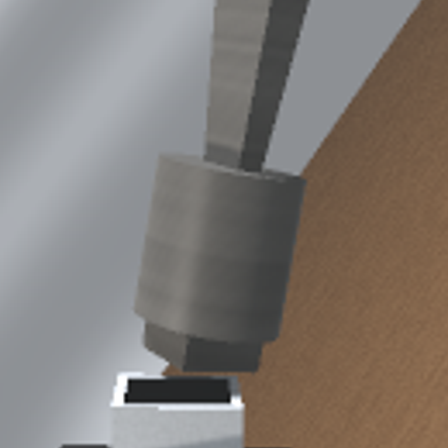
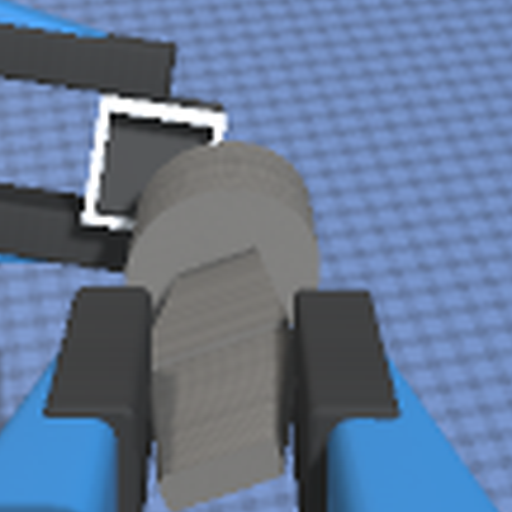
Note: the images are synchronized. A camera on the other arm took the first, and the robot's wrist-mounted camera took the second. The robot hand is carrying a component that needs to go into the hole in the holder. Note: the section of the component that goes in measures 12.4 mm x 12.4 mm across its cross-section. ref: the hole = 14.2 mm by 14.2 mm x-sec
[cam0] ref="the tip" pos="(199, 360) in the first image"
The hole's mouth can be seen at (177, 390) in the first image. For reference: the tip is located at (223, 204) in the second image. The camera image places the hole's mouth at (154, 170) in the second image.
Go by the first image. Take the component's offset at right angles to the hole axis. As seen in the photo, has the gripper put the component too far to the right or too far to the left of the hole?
It has put it too far to the right.
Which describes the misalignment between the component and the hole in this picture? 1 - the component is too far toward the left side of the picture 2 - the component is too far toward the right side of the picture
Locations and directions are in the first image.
2
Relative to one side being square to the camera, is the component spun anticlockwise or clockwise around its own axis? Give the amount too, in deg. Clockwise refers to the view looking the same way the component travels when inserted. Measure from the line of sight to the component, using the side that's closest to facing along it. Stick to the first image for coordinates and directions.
Anticlockwise, 32 degrees
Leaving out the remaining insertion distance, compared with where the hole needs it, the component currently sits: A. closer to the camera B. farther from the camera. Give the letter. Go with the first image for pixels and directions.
B
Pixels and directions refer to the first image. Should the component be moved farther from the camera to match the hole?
No
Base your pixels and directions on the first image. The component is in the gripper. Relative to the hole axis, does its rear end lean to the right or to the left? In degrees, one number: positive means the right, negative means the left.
8
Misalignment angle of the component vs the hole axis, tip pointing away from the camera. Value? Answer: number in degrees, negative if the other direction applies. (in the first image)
0
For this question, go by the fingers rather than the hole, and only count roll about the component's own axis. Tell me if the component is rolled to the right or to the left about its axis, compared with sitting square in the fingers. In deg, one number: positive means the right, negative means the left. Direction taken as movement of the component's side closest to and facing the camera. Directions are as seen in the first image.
20
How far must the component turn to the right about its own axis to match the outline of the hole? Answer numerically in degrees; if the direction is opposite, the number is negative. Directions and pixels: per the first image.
-29
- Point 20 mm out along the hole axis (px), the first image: (180, 244)
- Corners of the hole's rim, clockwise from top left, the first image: (127, 376), (228, 378), (232, 405), (122, 404)
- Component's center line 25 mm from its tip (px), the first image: (228, 189)
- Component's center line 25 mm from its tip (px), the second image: (223, 265)
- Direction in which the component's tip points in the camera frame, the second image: [-0.01, -0.16, 0.99]
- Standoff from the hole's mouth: 1.9 mm
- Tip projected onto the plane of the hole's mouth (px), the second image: (223, 202)
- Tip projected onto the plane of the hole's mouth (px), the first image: (198, 373)
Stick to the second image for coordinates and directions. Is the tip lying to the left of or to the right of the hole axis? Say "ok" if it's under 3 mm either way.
Right
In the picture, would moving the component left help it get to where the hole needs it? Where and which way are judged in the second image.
Yes
